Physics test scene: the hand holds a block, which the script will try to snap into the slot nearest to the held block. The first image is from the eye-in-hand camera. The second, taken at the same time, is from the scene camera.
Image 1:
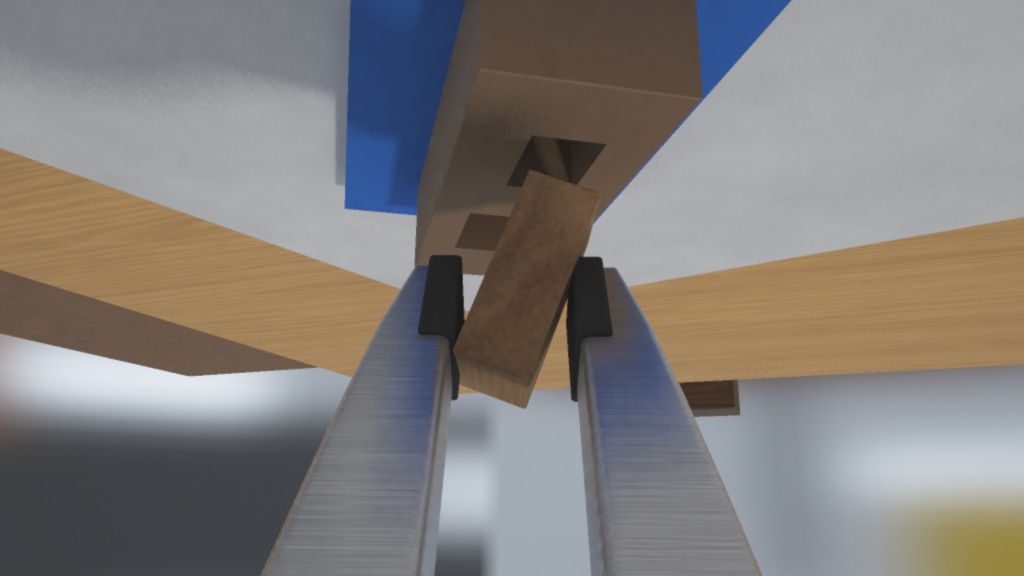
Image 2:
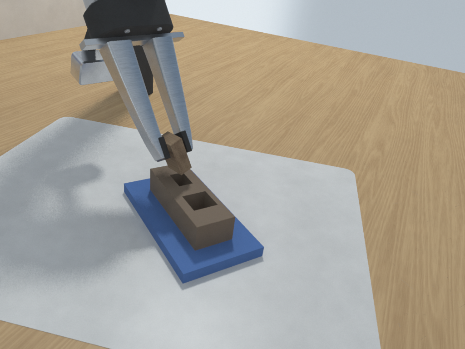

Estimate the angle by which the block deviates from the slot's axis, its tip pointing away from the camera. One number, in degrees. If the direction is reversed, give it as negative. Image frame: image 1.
6
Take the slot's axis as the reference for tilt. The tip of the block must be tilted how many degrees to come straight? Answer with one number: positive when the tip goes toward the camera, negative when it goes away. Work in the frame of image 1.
+6°
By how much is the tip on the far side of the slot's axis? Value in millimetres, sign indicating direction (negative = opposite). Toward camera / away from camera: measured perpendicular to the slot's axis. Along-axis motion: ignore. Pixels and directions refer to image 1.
-4.1
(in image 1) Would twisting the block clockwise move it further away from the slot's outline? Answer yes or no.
No
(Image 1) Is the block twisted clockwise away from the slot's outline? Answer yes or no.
No
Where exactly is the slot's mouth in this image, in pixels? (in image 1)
[553, 166]
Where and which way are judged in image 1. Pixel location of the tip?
[561, 208]
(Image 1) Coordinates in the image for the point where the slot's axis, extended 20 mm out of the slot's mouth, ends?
[554, 260]
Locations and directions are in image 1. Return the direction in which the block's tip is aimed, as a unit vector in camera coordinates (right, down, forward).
[0.35, -0.87, 0.34]
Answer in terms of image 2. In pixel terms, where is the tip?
[180, 167]
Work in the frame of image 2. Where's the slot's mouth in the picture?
[181, 179]
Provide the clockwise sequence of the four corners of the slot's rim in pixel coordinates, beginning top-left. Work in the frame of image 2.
[169, 174], [182, 172], [192, 183], [179, 186]
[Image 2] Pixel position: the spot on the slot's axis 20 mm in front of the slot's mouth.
[182, 161]
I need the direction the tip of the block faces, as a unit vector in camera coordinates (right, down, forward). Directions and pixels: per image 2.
[0.20, 0.74, 0.64]
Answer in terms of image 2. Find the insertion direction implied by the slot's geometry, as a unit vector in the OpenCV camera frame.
[-0.11, 0.86, 0.50]
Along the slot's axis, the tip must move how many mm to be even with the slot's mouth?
10.8 mm
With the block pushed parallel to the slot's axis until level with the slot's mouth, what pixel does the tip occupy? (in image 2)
[179, 176]
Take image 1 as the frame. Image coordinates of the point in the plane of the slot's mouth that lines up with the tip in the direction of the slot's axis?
[560, 156]
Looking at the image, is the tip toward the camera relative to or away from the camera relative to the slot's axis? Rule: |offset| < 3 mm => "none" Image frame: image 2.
away
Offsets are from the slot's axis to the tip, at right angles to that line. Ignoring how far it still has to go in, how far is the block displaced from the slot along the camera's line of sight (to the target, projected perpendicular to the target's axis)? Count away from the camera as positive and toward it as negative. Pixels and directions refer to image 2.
+4.0 mm
